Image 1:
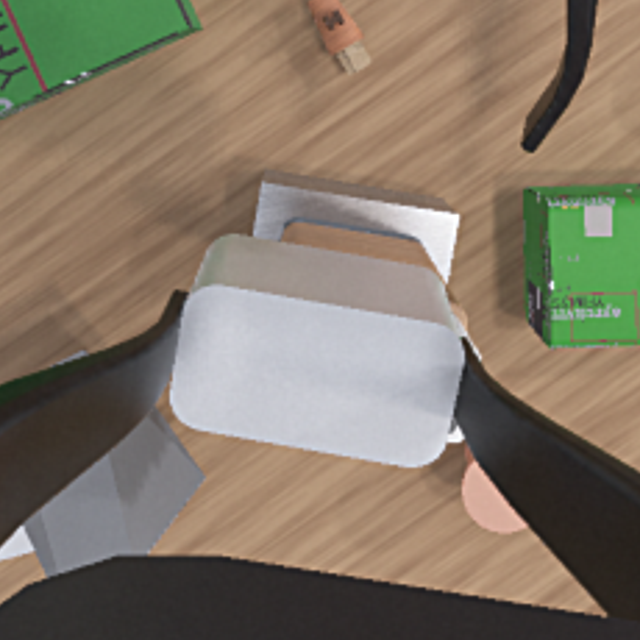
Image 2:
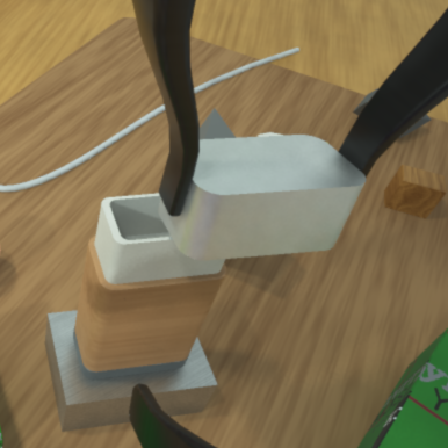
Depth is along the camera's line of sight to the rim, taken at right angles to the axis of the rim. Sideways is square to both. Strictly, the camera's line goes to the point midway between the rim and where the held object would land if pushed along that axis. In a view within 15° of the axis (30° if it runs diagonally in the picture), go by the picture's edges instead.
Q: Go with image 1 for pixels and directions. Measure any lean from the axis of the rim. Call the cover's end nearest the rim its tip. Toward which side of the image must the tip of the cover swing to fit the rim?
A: Left

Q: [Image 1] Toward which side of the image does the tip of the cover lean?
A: Right

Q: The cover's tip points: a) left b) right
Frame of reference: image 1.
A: b

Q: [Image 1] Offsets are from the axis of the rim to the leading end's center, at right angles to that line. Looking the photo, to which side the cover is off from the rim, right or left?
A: Left

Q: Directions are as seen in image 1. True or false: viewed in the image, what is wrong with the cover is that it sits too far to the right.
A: False

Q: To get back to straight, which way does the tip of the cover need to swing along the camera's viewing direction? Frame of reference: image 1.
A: Away from the camera

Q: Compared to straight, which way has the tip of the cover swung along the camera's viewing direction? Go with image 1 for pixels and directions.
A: Toward the camera

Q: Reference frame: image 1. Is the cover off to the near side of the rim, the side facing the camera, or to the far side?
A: near

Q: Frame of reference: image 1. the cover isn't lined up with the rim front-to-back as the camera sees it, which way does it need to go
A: back, away from the camera
